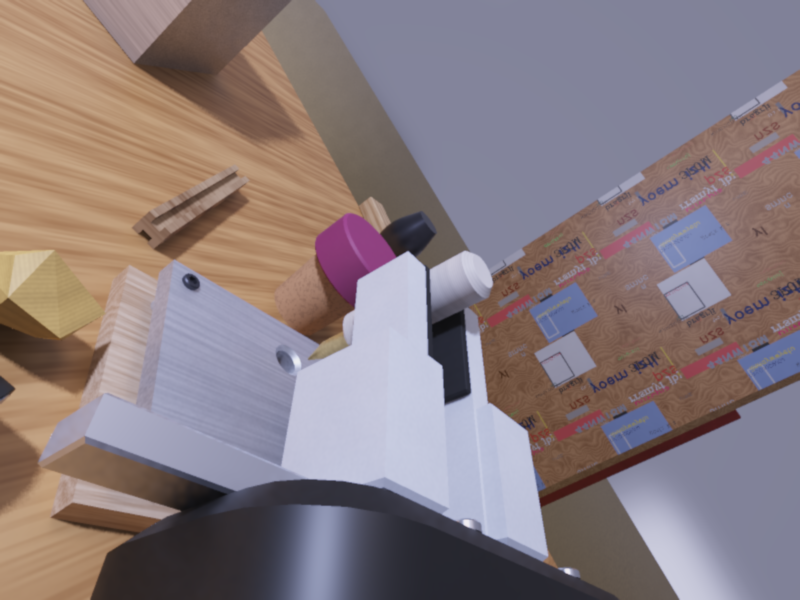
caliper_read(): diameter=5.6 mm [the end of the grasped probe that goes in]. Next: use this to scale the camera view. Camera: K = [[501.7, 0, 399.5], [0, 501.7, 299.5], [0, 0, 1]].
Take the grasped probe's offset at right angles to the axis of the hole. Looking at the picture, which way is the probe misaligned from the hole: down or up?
Down
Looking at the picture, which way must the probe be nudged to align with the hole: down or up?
Up
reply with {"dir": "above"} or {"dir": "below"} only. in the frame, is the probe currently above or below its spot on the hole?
{"dir": "below"}
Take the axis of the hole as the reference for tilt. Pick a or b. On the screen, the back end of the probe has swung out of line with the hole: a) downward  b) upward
a
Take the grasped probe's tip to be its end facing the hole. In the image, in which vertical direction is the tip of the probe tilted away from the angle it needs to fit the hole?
Up
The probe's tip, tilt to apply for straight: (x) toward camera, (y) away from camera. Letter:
x
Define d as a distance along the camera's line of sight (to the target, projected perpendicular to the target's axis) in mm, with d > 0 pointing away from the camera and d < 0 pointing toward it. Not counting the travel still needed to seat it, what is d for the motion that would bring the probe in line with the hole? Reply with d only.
-2.6
